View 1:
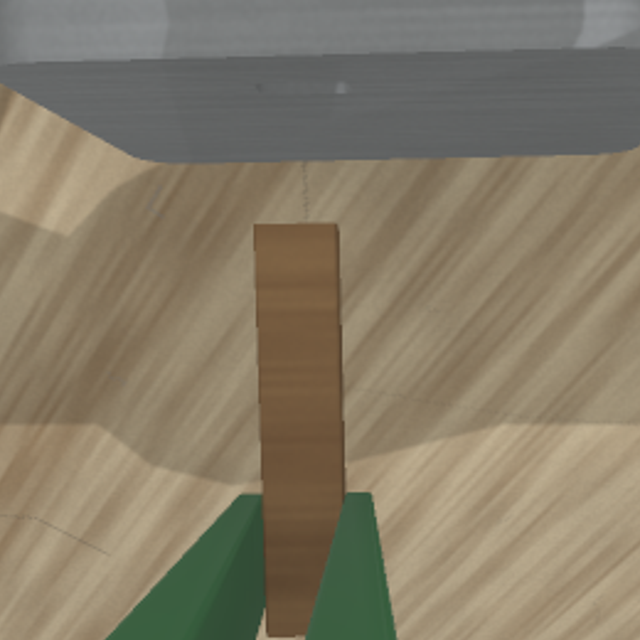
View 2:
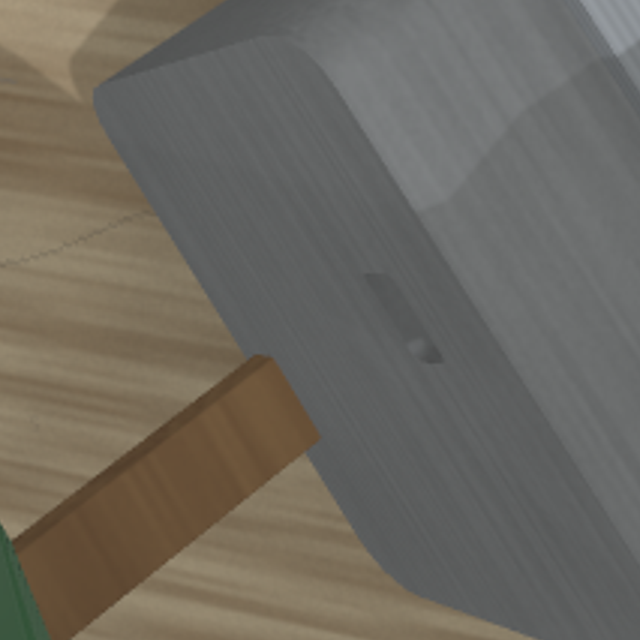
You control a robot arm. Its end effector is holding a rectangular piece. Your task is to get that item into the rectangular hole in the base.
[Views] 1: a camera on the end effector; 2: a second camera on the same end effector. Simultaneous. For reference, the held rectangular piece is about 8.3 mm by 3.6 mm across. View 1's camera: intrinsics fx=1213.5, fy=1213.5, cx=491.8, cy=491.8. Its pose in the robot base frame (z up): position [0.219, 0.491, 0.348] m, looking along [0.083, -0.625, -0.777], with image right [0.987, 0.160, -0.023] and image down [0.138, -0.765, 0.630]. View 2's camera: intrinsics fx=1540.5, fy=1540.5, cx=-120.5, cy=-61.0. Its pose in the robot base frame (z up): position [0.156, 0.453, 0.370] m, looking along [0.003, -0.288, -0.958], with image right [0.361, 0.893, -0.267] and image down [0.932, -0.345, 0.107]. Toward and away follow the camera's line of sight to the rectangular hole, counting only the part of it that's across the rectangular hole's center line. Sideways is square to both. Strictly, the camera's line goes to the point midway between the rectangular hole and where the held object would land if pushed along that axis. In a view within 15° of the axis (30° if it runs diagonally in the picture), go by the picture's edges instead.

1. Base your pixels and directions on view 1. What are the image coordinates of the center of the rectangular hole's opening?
(303, 88)

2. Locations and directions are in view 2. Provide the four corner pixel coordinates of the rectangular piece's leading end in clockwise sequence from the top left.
(253, 353), (273, 357), (323, 440), (301, 434)

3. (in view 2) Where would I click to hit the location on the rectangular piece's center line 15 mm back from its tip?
(154, 500)

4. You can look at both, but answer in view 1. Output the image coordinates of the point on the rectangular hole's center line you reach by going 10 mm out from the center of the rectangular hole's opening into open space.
(306, 190)

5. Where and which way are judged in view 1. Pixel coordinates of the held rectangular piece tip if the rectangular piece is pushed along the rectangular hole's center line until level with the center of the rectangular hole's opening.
(292, 87)

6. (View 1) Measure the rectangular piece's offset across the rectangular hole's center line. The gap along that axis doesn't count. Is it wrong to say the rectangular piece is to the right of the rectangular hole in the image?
Yes

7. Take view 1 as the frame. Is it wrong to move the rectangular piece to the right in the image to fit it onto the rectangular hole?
No

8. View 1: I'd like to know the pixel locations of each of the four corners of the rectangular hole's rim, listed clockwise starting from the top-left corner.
(251, 83), (346, 81), (354, 93), (262, 95)

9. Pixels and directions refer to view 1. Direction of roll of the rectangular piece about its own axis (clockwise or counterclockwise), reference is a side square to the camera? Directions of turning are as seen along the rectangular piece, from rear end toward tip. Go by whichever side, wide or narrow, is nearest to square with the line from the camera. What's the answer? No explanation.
Counterclockwise

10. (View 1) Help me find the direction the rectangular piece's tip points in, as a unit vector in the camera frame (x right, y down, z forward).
[-0.02, -1.00, -0.09]

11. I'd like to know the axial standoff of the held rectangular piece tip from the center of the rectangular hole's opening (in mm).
13.6

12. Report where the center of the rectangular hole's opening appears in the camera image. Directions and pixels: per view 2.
(403, 318)

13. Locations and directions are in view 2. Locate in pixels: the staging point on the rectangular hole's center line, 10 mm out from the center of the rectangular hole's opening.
(321, 382)

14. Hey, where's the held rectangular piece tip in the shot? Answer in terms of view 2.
(287, 396)

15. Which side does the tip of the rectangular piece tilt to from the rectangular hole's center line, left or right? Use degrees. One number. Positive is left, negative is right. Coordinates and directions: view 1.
0.0

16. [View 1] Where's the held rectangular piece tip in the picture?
(296, 225)

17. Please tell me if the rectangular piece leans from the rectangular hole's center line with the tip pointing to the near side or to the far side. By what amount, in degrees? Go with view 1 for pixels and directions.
0.0°

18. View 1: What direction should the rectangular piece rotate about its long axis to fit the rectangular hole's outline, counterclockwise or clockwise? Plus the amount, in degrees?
3.1° counterclockwise

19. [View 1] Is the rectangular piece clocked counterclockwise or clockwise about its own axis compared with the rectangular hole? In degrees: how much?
3.1° clockwise

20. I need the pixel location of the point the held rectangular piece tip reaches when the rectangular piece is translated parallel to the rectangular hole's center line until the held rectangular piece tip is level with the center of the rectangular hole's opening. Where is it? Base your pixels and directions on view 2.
(400, 308)

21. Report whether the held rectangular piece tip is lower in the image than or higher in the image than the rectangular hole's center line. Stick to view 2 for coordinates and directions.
Higher

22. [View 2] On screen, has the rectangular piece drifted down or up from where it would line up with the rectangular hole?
Up
